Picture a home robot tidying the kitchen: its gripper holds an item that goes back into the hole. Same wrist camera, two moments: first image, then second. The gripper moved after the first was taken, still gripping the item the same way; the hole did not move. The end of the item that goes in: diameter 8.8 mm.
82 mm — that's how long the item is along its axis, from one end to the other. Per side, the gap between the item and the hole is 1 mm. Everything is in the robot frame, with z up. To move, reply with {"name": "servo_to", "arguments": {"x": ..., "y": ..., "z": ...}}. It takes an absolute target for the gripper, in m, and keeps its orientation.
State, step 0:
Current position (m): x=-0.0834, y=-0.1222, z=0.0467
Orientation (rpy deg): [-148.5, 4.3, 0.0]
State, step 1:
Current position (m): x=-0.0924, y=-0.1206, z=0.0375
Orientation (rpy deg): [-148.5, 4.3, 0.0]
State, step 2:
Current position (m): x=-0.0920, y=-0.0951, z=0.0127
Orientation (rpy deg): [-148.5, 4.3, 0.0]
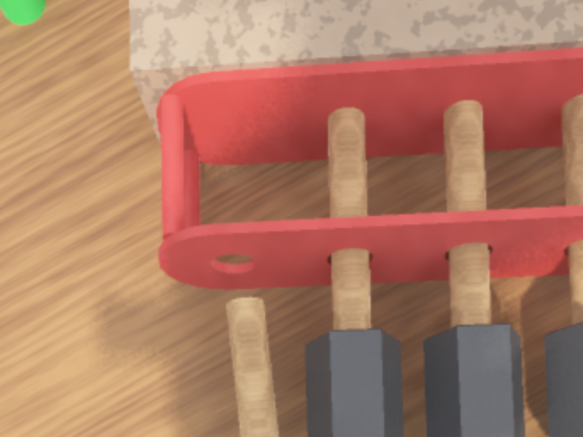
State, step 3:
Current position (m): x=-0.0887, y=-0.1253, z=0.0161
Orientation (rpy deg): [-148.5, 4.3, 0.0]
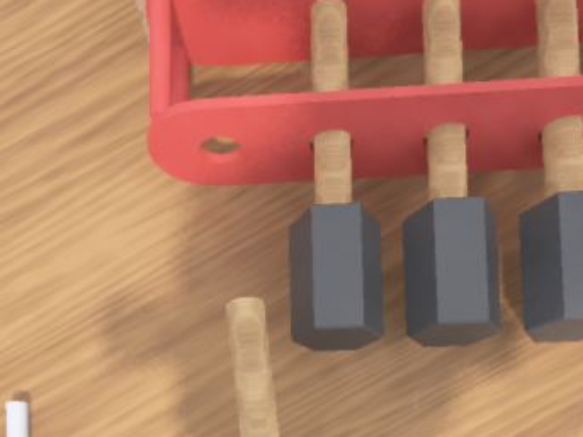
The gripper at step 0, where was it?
x=-0.0834, y=-0.1222, z=0.0467

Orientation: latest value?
[-148.5, 4.3, 0.0]

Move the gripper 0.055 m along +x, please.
{"name": "servo_to", "arguments": {"x": -0.0337, "y": -0.1253, "z": 0.0161}}
